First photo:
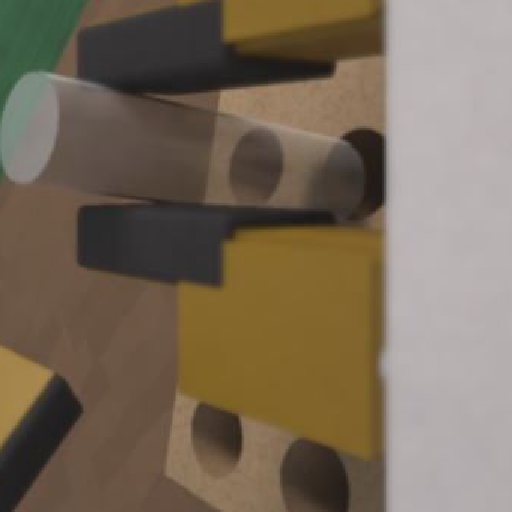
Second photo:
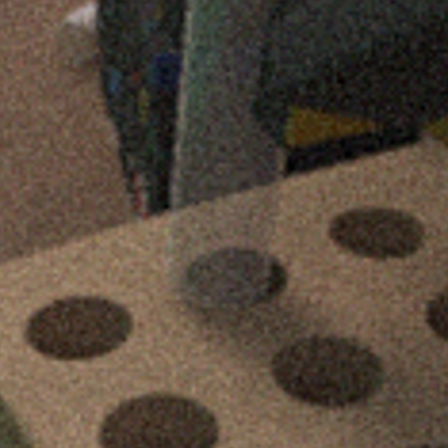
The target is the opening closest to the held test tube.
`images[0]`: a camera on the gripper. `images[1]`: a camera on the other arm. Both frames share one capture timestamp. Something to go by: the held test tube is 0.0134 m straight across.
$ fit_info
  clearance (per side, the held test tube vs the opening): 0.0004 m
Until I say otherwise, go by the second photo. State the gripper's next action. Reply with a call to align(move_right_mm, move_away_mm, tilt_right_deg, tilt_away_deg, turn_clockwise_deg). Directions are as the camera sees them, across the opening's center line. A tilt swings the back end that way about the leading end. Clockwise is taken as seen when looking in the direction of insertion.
align(2.8, 3.4, -5, -2, 0)
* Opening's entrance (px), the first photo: (357, 173)
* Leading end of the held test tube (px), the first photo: (332, 182)
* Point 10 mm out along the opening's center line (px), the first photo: (308, 163)
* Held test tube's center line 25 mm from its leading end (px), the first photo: (214, 161)
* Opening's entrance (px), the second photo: (236, 275)
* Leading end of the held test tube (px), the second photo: (215, 286)
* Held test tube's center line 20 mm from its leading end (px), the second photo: (229, 156)
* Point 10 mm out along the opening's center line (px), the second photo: (236, 214)
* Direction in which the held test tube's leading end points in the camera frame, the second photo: [-0.12, 0.72, 0.69]
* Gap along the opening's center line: 1 mm
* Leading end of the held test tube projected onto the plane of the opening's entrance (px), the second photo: (215, 290)
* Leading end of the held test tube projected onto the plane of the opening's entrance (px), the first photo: (335, 183)
